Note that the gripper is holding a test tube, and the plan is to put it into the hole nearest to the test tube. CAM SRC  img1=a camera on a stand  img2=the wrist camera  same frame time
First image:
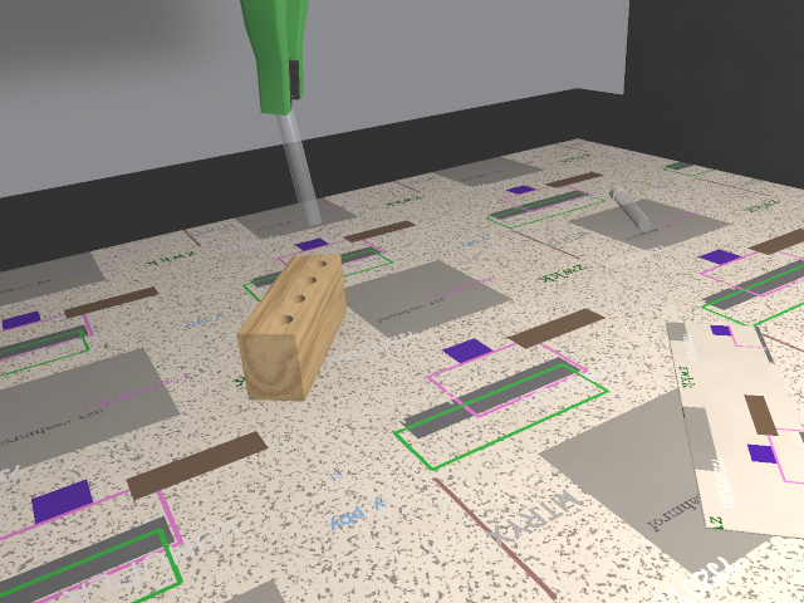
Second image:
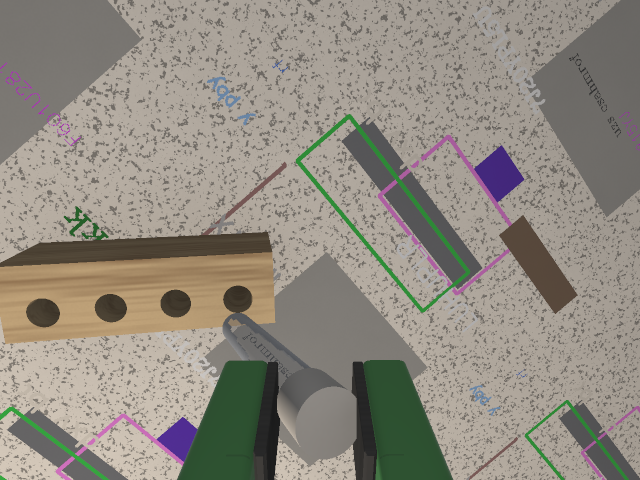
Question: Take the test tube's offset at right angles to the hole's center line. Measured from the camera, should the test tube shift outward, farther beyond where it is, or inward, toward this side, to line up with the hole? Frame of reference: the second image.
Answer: Inward

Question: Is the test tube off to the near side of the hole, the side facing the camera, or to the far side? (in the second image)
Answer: far

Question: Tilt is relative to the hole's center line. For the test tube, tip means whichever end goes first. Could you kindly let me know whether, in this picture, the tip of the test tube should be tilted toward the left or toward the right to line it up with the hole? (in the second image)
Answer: The tip should be tilted toward the right.

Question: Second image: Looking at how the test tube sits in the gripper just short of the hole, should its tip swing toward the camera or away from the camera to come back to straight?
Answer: Its tip should swing 12.9° toward the camera.
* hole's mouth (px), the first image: (316,264)
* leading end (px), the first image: (313,225)
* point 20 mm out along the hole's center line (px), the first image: (312,232)
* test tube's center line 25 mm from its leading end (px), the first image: (302,182)
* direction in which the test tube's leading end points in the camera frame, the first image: [0.23, 0.96, 0.18]
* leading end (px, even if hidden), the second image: (236,327)
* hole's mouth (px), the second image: (237,299)
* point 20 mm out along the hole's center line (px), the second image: (236,319)
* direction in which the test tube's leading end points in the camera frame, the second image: [-0.36, -0.01, 0.93]
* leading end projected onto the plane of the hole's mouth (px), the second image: (238,301)
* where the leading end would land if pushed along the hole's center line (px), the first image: (318,264)
